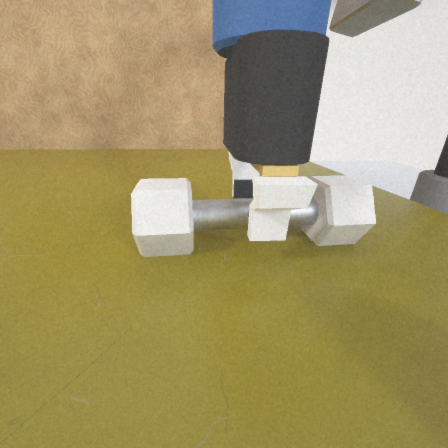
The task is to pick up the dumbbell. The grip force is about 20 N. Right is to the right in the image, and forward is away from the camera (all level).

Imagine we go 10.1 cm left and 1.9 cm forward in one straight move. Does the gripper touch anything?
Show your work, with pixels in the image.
Path of the gripper's tip: (253, 213) to (136, 202)
Height above the table: 2.6 cm to 2.6 cm
After 3.9 cm, a finger hits the dumbbell at (192, 230).
Answer: Yes
